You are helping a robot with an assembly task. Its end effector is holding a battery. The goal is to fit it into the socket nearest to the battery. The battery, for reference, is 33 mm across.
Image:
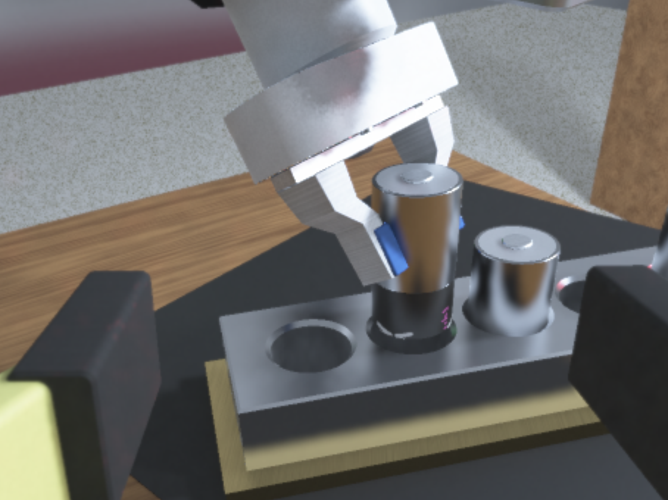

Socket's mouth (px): (410, 327)
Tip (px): (411, 317)
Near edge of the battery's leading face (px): (410, 340)
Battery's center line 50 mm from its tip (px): (415, 206)
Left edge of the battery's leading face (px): (371, 315)
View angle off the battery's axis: 57 deg
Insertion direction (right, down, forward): [0.06, 0.81, 0.58]
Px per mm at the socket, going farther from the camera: 1.4
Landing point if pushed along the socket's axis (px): (411, 323)
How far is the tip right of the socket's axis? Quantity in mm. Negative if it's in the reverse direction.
0.0
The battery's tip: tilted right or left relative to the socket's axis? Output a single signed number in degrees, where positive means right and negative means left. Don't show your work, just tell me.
0
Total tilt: 0 deg
